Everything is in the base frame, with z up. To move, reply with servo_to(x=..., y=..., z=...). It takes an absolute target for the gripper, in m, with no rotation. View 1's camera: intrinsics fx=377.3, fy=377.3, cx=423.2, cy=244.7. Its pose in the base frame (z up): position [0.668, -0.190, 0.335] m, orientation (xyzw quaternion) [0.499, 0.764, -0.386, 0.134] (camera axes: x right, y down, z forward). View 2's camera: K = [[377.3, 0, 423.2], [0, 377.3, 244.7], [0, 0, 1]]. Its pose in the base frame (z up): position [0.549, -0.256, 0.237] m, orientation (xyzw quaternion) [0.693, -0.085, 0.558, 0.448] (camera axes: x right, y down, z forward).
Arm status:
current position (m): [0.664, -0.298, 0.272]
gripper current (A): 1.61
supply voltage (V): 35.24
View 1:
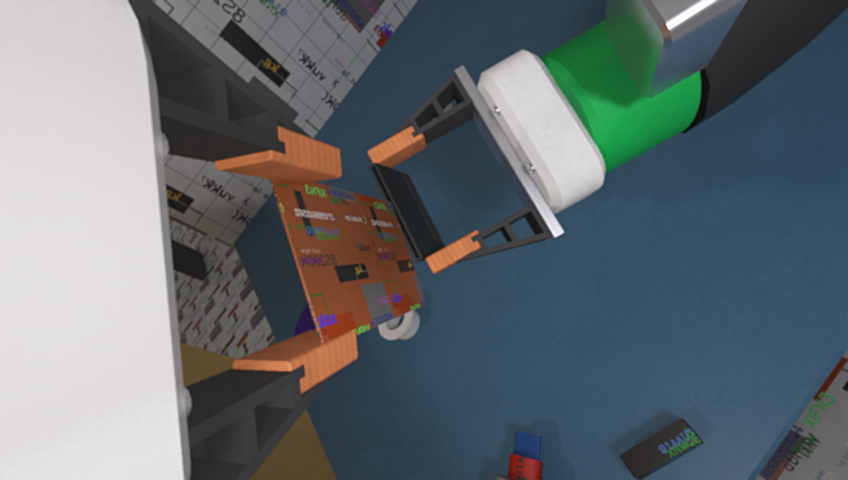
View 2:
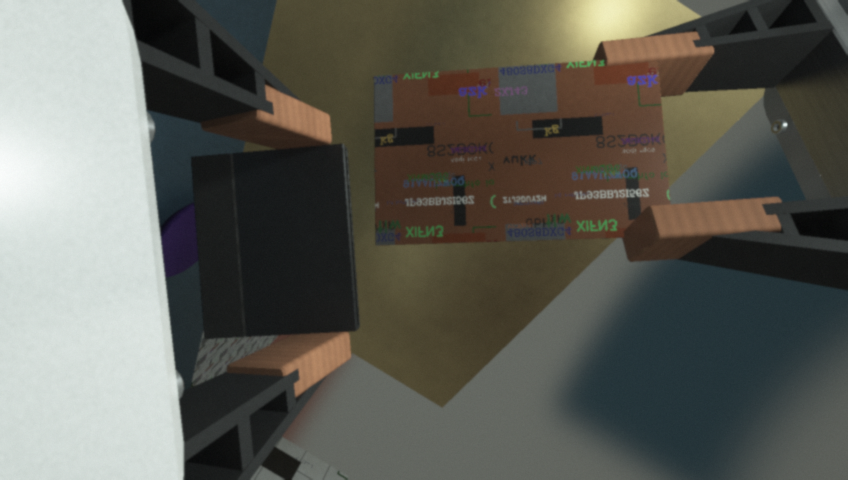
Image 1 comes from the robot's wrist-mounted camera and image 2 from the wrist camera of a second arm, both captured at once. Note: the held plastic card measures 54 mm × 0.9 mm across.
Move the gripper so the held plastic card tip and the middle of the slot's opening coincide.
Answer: servo_to(x=0.647, y=-0.315, z=0.279)

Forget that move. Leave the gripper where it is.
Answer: servo_to(x=0.664, y=-0.298, z=0.272)
